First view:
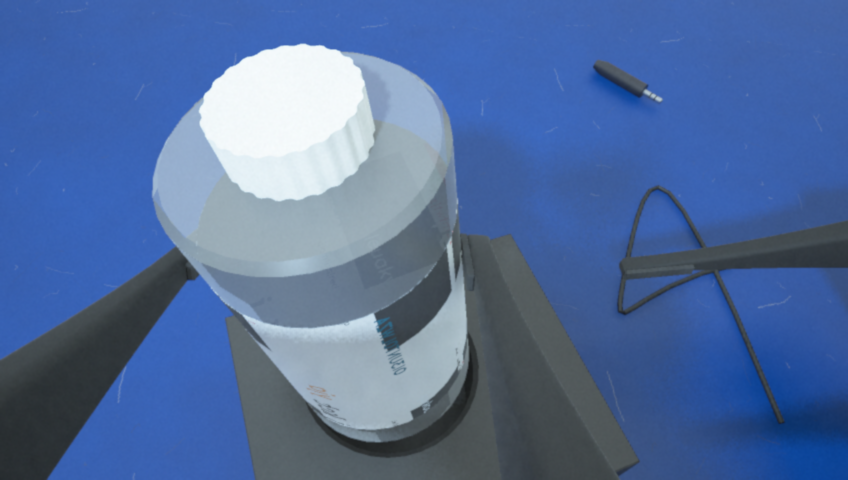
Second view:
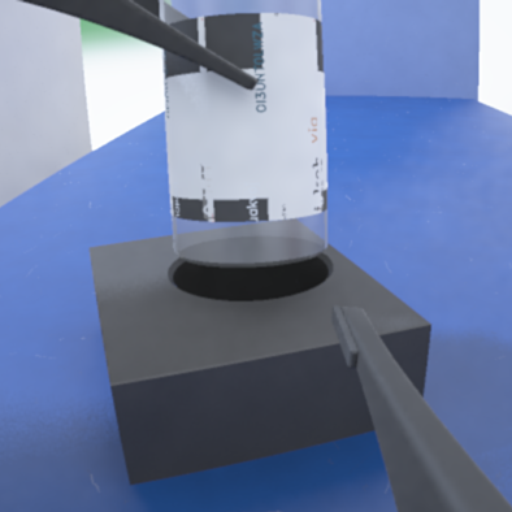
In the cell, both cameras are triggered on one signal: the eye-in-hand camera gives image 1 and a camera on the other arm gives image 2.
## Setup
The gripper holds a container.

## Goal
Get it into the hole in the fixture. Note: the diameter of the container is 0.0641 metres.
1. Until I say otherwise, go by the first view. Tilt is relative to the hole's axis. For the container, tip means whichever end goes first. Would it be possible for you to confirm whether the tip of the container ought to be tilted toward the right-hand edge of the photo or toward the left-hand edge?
It ought to be tilted toward the left-hand edge.

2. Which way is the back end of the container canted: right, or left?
It's canted left.

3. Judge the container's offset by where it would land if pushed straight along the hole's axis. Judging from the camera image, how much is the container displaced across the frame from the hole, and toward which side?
2.0 mm toward the left

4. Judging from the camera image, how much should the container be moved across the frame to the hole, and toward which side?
2.0 mm toward the right
